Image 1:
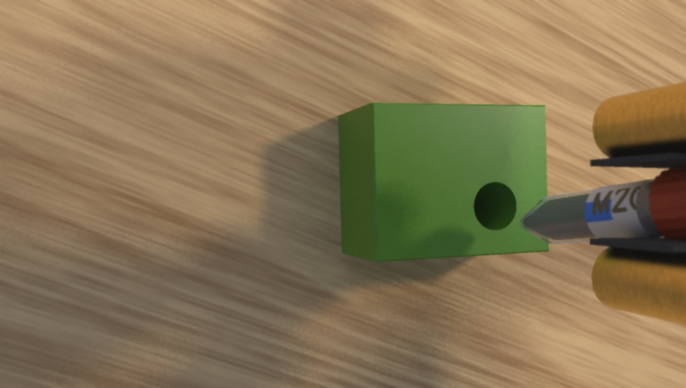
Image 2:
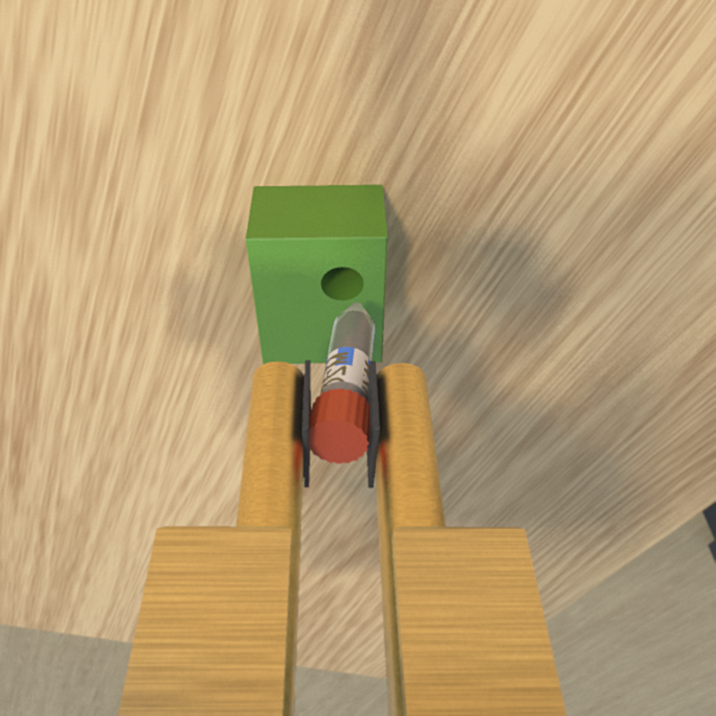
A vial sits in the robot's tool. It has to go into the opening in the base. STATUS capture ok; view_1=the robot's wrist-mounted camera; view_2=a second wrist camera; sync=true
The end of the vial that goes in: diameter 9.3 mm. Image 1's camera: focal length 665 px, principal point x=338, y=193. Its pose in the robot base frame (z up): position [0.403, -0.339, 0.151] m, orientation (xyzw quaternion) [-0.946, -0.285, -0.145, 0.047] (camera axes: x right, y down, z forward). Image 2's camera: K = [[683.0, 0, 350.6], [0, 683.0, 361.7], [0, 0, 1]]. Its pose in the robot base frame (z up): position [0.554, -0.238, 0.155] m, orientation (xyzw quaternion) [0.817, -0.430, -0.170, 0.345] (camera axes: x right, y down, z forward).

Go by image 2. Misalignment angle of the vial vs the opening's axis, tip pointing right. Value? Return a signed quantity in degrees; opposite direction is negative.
6
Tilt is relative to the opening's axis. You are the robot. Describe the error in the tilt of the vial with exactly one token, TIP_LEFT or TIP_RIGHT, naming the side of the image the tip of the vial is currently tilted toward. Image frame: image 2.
TIP_RIGHT
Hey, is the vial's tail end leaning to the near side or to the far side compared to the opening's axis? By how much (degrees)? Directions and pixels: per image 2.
Near side, 6°
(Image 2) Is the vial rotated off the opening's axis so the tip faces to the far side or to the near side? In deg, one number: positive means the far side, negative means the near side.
6
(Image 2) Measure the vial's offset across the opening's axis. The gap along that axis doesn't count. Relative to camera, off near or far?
Near
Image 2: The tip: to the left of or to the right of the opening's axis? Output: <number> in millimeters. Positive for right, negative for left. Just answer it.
3.4
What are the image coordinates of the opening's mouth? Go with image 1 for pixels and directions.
x=495, y=206
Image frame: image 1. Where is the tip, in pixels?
x=524, y=223
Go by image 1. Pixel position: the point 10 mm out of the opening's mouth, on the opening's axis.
x=521, y=206
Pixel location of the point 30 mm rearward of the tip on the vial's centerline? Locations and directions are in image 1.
x=644, y=209
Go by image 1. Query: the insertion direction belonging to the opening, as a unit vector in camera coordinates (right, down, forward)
[-0.30, 0.01, 0.95]
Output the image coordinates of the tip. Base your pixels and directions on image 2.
x=357, y=306
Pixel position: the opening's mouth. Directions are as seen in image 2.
x=342, y=284
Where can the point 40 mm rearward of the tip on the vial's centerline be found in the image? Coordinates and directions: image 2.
x=339, y=425
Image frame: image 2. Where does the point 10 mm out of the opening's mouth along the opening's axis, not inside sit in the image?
x=342, y=310
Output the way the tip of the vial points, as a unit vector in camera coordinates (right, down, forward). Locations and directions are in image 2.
[0.09, -0.63, 0.77]
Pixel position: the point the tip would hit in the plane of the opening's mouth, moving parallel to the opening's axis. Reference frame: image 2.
x=356, y=281
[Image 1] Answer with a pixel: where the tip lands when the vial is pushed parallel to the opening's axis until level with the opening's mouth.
x=499, y=221
